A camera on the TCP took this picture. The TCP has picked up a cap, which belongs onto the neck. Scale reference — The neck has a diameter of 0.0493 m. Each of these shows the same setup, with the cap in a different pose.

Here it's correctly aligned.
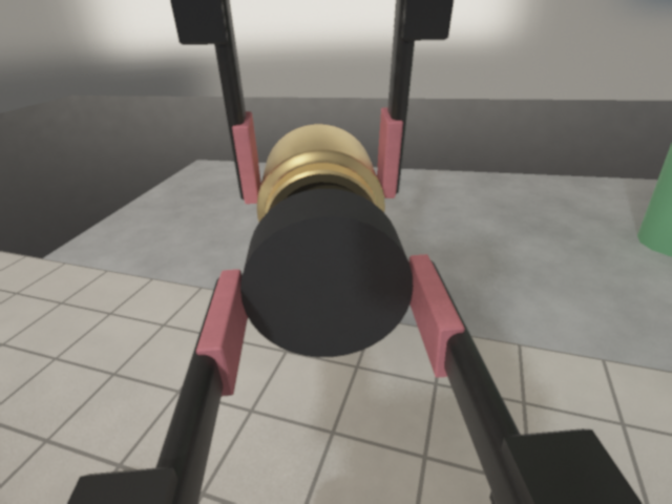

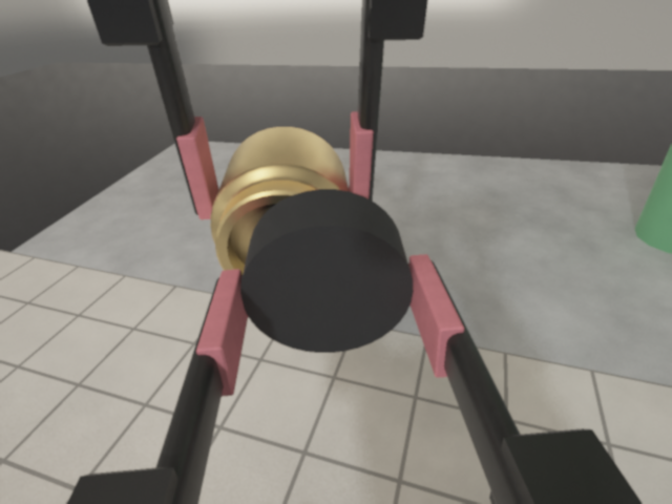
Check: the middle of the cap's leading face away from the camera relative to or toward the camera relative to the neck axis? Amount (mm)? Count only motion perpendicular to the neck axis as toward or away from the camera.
1.6 mm toward
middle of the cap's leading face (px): (326, 256)

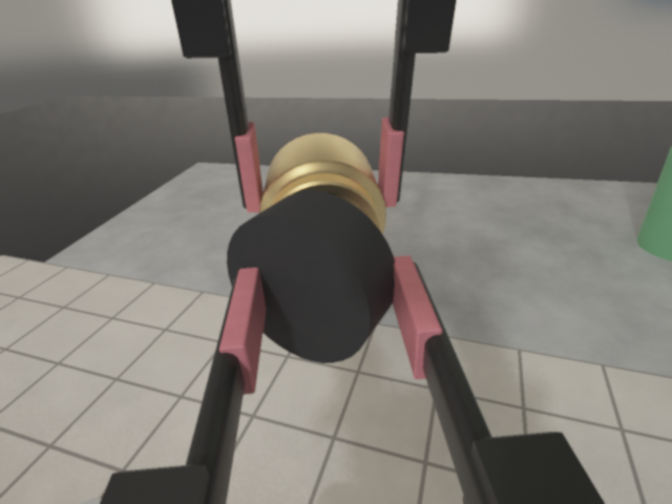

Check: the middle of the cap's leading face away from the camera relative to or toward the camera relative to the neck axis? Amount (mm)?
4.2 mm toward
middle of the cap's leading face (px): (326, 262)

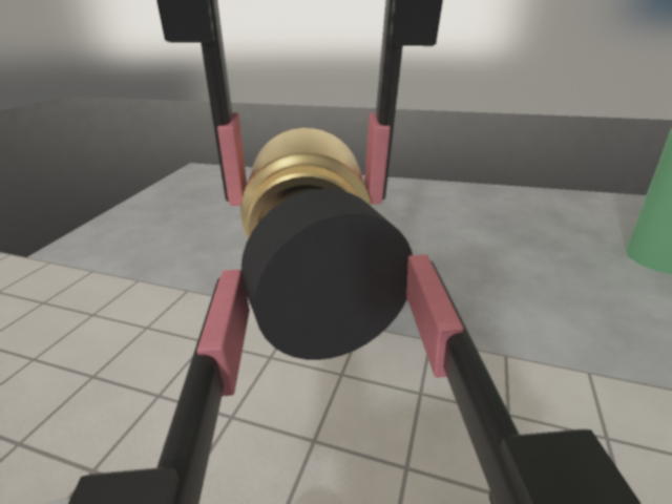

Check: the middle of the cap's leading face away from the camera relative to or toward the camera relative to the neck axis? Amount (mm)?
0.2 mm away
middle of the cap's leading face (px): (317, 260)

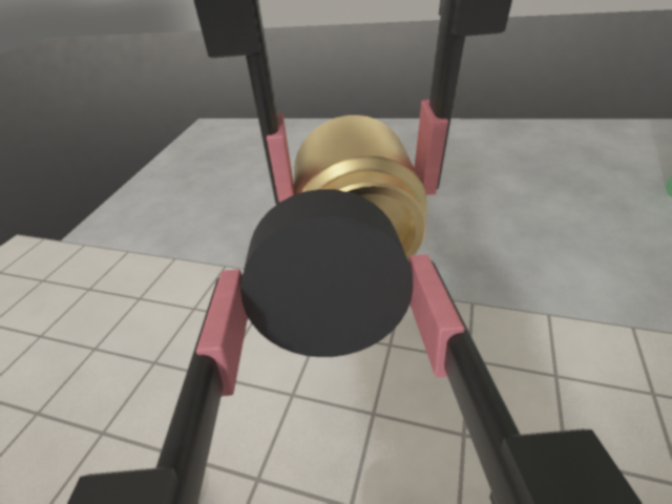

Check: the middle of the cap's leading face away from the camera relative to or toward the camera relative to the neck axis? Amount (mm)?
6.3 mm toward
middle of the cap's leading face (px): (325, 259)
